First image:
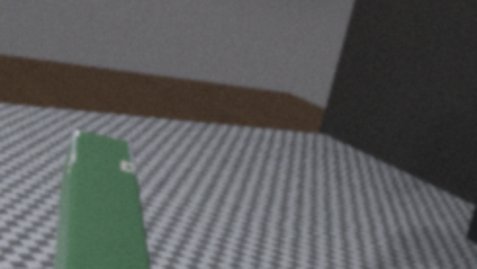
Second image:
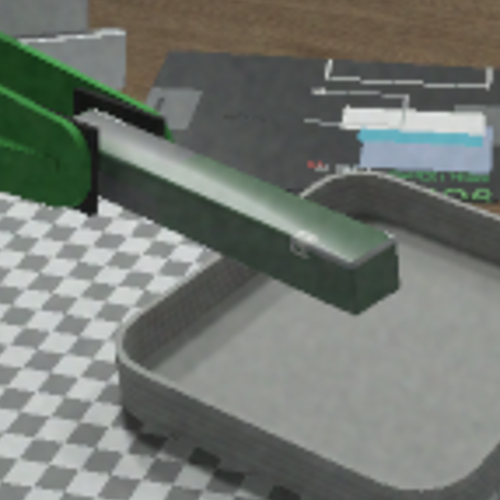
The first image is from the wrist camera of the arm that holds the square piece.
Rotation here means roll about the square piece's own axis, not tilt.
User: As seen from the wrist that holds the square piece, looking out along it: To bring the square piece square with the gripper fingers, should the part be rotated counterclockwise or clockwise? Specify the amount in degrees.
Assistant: 15° counterclockwise

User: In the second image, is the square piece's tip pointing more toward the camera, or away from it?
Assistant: Toward

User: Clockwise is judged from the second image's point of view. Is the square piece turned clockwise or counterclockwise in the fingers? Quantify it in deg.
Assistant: 15° counterclockwise

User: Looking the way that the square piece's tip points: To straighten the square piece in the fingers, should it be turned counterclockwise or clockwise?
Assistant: Counterclockwise

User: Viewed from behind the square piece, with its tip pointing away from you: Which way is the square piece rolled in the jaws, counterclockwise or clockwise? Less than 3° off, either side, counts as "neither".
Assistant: Clockwise
